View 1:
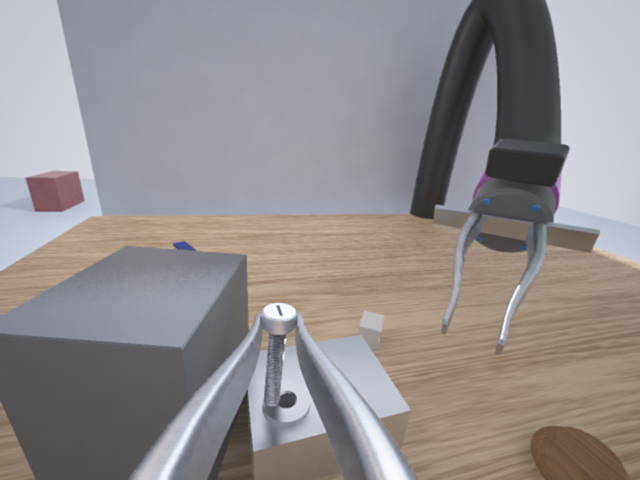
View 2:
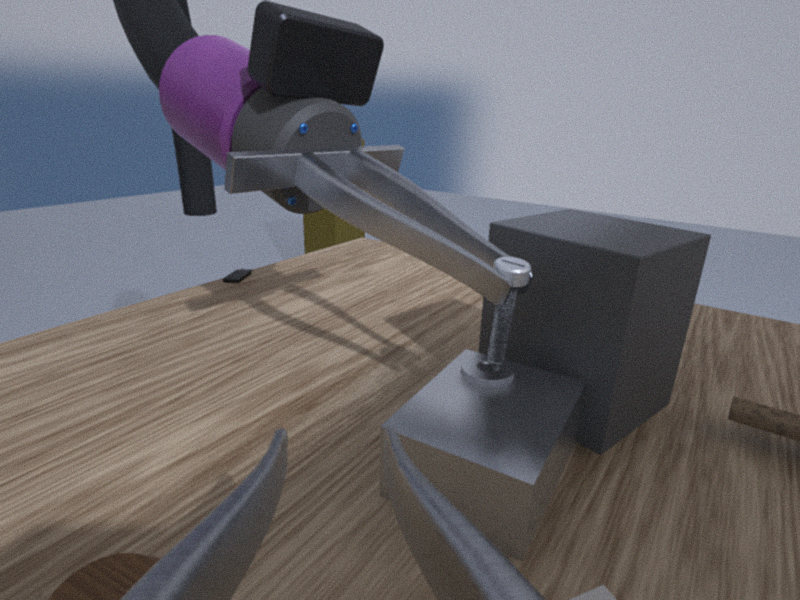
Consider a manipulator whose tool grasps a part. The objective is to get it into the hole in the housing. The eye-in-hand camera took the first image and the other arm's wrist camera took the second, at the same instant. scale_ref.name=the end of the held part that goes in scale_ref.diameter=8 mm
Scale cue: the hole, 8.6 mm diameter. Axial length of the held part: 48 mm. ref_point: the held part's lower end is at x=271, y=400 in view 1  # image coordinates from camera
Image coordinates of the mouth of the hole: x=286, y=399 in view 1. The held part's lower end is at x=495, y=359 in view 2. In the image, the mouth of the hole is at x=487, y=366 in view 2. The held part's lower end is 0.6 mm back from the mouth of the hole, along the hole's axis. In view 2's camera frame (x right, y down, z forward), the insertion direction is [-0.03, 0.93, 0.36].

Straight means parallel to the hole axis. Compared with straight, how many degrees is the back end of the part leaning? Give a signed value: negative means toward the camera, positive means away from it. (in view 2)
-6°

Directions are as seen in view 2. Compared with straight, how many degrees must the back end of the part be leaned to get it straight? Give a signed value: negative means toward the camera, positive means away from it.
+6°

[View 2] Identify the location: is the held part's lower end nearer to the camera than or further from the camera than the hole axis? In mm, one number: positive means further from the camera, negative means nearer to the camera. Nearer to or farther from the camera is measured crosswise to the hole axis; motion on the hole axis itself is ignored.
6.6

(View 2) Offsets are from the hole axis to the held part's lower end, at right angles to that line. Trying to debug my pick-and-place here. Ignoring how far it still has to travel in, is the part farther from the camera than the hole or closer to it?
Farther
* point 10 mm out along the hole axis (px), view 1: x=287, y=383
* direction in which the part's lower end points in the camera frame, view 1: [-0.11, 0.96, 0.24]
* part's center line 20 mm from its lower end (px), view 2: x=502, y=321
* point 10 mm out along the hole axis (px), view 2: x=489, y=346
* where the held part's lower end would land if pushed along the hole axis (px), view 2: x=495, y=360
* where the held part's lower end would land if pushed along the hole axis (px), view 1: x=271, y=401
